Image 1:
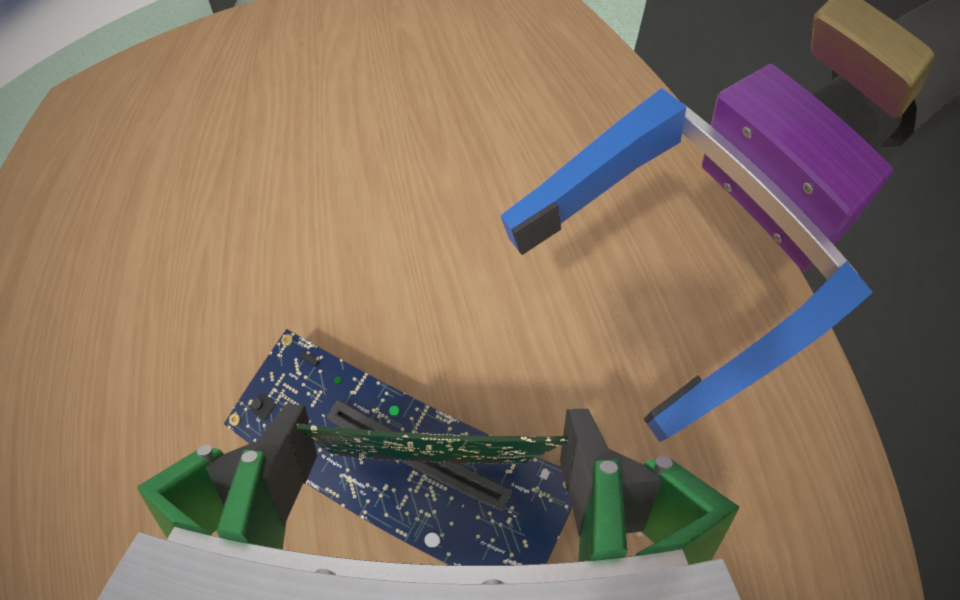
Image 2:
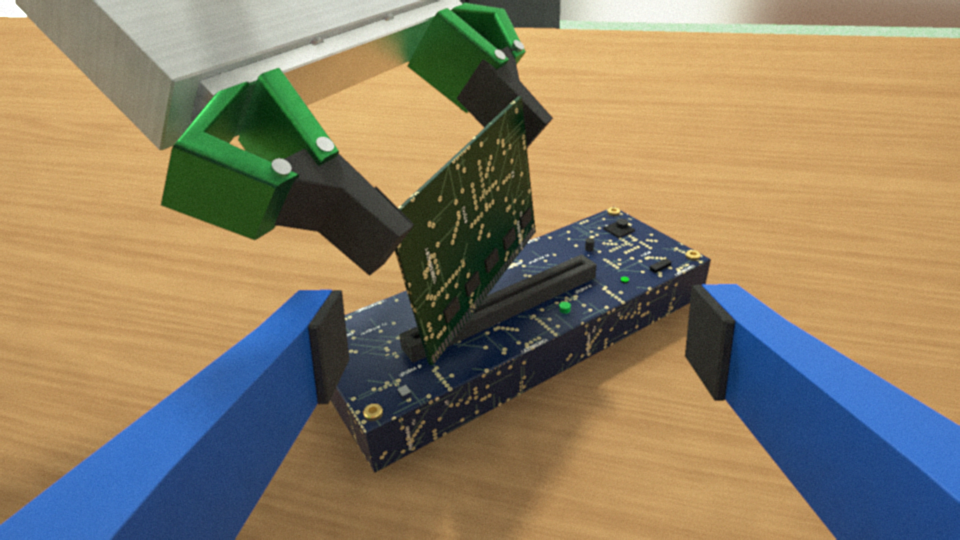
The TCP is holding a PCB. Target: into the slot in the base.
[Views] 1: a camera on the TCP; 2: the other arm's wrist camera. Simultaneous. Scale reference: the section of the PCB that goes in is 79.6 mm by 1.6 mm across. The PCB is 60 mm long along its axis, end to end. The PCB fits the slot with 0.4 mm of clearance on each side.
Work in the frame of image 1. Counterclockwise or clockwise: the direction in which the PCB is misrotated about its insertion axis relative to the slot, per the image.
counterclockwise
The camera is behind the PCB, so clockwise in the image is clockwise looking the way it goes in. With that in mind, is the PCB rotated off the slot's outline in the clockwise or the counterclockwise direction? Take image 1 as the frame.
It's rotated off in the counterclockwise direction.
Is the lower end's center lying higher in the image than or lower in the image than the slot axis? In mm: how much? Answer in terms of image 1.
lower, 3.2 mm
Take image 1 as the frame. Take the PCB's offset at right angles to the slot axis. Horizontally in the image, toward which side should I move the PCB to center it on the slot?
The left.
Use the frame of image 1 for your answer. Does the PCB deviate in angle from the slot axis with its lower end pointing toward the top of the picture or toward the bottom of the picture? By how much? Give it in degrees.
up, 3°
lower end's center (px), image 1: [429, 460]
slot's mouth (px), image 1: [414, 454]
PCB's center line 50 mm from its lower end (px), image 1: [432, 441]
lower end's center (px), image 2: [488, 291]
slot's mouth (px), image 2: [504, 296]
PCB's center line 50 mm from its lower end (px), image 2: [467, 177]
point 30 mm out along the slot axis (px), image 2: [502, 230]
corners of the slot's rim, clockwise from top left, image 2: [414, 333], [579, 261], [582, 263], [417, 337]
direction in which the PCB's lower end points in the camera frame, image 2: [0.14, 0.76, 0.63]
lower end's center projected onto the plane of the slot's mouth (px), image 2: [488, 303]
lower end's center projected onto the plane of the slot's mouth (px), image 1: [430, 462]
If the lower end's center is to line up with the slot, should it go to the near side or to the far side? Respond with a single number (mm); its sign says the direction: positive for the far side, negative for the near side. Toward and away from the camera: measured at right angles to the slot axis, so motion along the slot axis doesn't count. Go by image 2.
4.3
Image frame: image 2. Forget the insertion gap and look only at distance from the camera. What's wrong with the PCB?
Too close to the camera.
